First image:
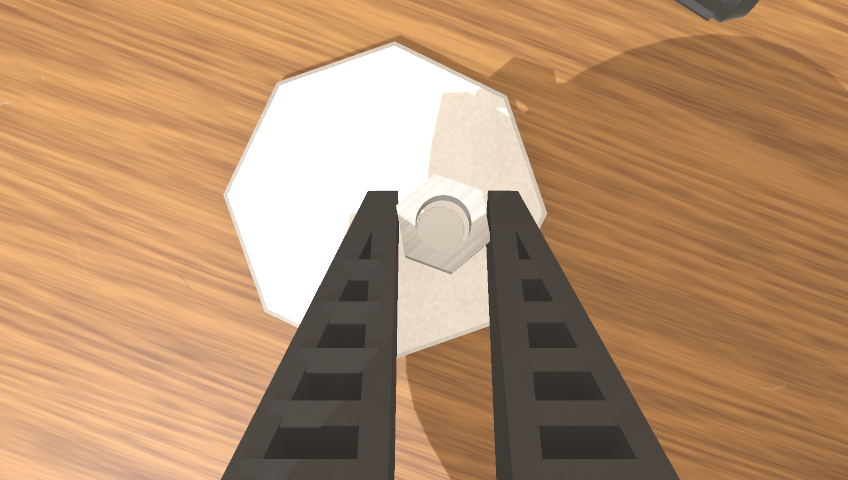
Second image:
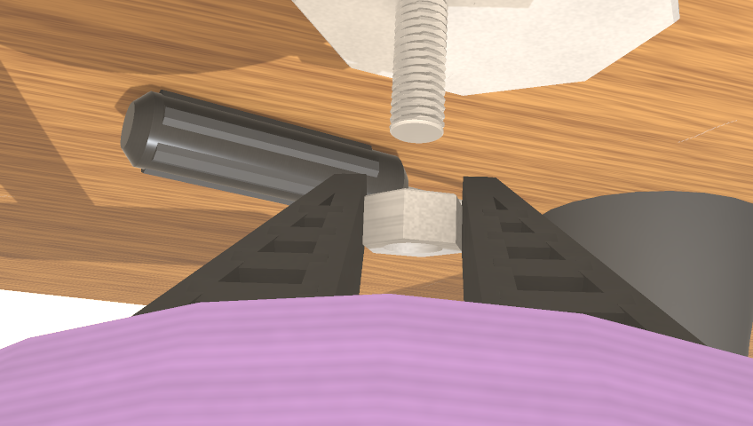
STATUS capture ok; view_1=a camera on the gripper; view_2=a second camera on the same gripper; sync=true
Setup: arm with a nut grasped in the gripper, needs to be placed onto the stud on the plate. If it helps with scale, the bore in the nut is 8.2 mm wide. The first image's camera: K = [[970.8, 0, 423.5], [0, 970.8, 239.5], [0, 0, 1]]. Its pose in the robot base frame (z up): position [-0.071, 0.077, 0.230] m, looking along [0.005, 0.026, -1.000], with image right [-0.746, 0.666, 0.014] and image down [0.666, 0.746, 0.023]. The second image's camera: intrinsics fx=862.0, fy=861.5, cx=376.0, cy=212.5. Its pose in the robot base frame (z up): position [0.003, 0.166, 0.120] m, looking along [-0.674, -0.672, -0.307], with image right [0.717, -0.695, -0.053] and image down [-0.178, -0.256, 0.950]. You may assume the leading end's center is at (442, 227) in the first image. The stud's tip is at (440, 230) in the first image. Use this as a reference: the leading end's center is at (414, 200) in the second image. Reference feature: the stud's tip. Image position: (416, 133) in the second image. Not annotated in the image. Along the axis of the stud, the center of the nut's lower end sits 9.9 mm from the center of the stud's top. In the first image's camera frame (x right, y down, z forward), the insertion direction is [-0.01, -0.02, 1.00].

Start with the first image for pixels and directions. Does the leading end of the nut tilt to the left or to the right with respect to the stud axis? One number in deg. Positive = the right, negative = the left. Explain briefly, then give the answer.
Leading end at (442, 227)
10 mm back along its center line: (443, 220)
If it were straight, that would be at (444, 227)
The difference has a component of 1.0 px to the left
At about 6.97 px/mm, that's 1.0 / 6.97 = 0.1 mm
Its back end leans asin(0.1 / 10) = 1° that way, so its leading end points to the right
Answer: 1
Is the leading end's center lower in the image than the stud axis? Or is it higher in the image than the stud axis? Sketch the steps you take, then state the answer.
Leading end at (442, 227), stud at (440, 230)
Gap along the axis ≈ 9.9 mm
Pushed straight on, it lands at (440, 226)
Its miss has a component of 3.9 px toward the top of the picture
Scale that way ≈ 6.1 px/mm
Offset = 3.9 / 6.1 = 0.6 mm
Answer: higher
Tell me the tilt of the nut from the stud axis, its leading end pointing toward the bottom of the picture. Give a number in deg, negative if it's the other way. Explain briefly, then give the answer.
Leading end at (442, 227)
10 mm back along its center line: (443, 220)
If it were straight, that would be at (444, 227)
The difference has a component of 7.0 px toward the top of the picture
At about 6.98 px/mm, that's 7.0 / 6.98 = 1.0 mm
Its back end leans asin(1.0 / 10) = 6° that way, so its leading end points toward the bottom of the picture
Answer: 6
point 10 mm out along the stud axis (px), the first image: (442, 231)
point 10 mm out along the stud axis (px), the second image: (413, 199)
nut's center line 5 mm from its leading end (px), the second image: (413, 235)
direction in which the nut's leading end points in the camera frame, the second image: [0.03, -0.98, 0.21]
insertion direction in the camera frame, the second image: [0.05, -0.95, 0.31]
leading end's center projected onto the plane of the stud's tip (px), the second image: (416, 135)
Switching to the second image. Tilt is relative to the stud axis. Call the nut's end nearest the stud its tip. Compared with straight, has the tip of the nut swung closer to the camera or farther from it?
closer
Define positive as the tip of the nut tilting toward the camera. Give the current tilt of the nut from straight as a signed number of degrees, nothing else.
6
